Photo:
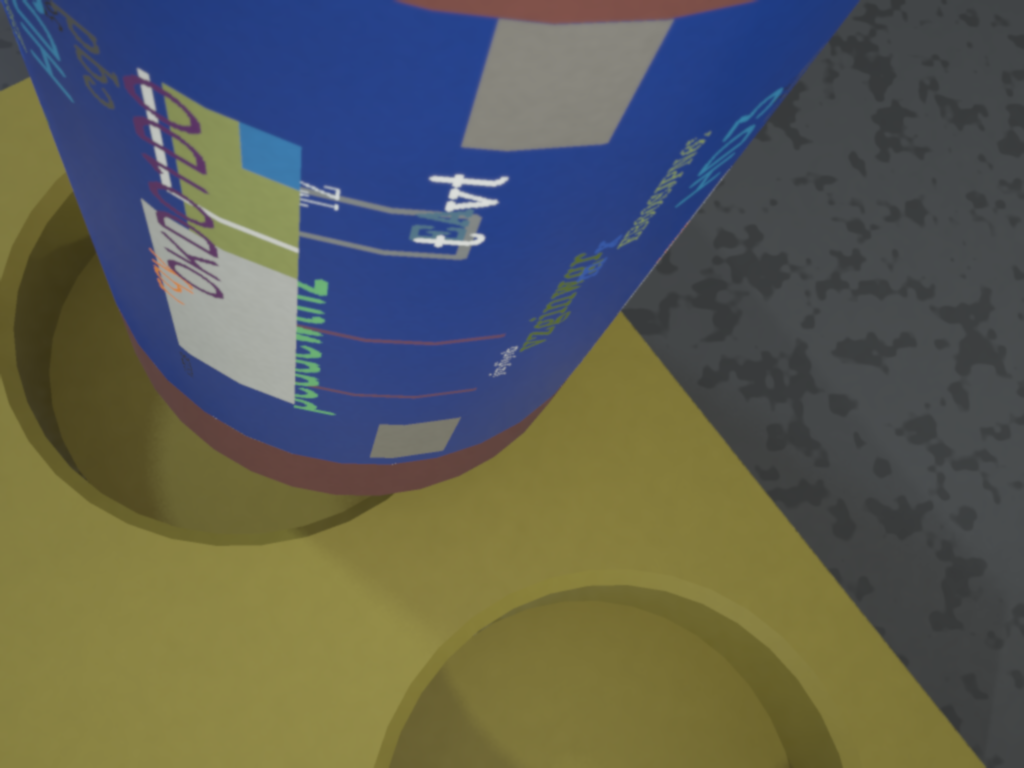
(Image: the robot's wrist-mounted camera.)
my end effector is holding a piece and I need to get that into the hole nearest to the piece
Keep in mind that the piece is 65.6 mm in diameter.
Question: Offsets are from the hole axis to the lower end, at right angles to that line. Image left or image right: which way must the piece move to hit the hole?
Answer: Image left
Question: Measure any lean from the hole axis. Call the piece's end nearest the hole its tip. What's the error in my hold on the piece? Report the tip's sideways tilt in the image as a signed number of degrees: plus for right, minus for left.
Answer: -3°
